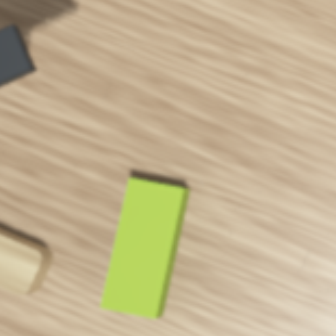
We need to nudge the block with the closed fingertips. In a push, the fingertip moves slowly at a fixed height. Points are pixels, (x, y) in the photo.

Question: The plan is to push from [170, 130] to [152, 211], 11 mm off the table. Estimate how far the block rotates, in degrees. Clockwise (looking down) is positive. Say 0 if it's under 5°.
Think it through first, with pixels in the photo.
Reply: In the photo, it goes mostly down.
The center of mass is at [146, 247].
The push's line passes through the center of mass.
Pushing down, through the center of mass, slides it with almost no turn.
Answer: 0
